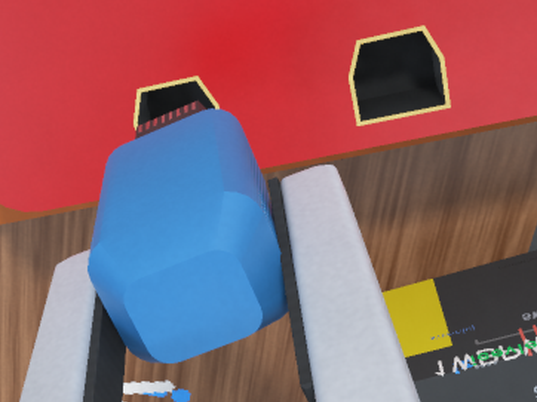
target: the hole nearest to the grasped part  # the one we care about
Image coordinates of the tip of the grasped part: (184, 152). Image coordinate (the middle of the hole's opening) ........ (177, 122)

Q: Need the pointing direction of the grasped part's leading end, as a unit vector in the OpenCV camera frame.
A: [0.01, -0.41, 0.91]

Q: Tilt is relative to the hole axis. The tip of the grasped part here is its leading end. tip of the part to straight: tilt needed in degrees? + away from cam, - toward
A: -4°

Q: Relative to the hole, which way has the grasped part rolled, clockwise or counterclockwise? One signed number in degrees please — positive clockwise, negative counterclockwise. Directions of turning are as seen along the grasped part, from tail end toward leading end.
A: -9

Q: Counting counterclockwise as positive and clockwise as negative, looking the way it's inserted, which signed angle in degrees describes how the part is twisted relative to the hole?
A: 9°

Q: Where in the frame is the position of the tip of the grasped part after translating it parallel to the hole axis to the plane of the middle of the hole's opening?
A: (200, 99)

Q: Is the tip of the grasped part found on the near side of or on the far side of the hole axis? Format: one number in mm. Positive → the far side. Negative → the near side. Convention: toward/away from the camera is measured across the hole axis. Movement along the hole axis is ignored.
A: -5

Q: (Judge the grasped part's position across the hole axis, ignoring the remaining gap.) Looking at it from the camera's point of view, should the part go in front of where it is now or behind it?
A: behind

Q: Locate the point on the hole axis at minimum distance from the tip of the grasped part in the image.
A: (158, 177)

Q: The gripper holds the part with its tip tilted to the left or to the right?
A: The tip is tilted to the left.

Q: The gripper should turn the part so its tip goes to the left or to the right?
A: So the tip goes to the right.

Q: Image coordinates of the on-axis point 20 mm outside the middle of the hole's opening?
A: (163, 163)

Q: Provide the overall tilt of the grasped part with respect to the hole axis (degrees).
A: 7
